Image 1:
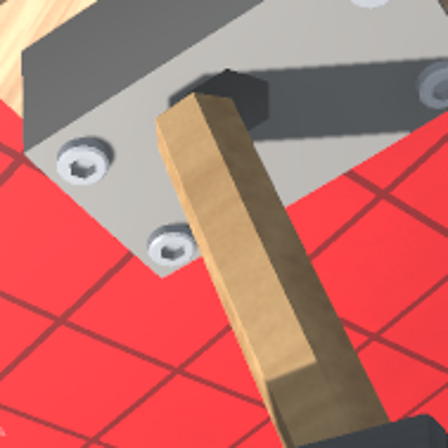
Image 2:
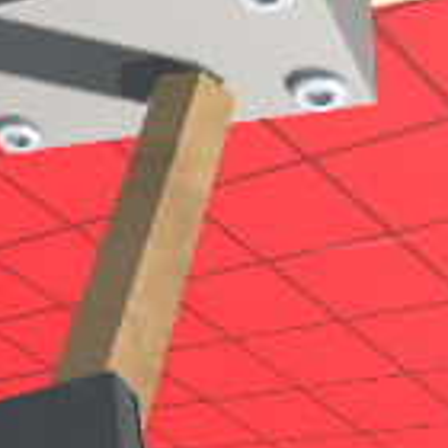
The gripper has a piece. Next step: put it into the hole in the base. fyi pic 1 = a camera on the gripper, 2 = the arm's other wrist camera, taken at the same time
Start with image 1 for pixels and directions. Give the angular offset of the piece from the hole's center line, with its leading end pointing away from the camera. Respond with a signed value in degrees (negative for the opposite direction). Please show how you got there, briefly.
Leading end at [193, 120]
30 mm back along its center line: [278, 310]
If it were straight, that would be at [233, 294]
The difference has a component of 31.5 px away from the camera
At about 5.89 px/mm, that's 31.5 / 5.89 = 5.3 mm
Its back end leans asin(5.3 / 30) = 10° that way, so its leading end points toward the camera
So: -10
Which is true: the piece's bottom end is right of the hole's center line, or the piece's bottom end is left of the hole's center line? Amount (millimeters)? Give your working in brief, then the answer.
Leading end at [193, 120], hole at [229, 105]
Gap along the axis ≈ 1.7 mm
Pushed straight in, it lands at [191, 112]
Its miss has a component of 38.2 px left
Scale that way ≈ 7.75 px/mm
Offset = 38.2 / 7.75 = 4.9 mm
So: left, 4.9 mm
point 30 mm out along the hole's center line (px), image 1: [275, 274]
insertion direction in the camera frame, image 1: [-0.21, -0.55, 0.81]
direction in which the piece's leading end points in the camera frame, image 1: [-0.37, -0.65, 0.67]
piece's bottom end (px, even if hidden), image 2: [194, 99]
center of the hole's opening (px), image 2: [158, 83]
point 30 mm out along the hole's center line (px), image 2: [134, 291]
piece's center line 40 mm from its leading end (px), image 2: [113, 355]
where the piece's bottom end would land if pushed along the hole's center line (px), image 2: [195, 88]
